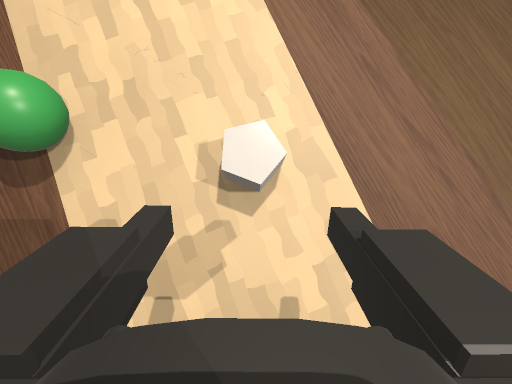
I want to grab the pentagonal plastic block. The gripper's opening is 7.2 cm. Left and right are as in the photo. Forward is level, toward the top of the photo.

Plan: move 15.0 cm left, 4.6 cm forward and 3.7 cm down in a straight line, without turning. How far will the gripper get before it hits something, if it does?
All the way
